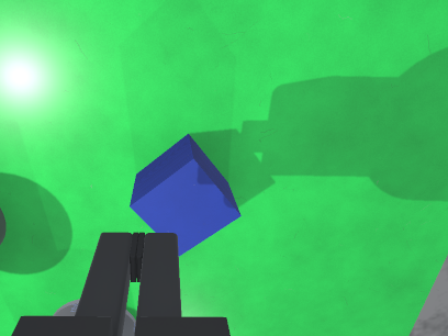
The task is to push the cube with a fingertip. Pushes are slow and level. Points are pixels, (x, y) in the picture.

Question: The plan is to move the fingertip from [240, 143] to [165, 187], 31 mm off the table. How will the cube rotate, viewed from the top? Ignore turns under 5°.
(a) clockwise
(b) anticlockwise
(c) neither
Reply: b

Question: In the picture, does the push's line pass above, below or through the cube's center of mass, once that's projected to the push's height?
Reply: Above it

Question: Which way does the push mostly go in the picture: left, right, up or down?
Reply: left
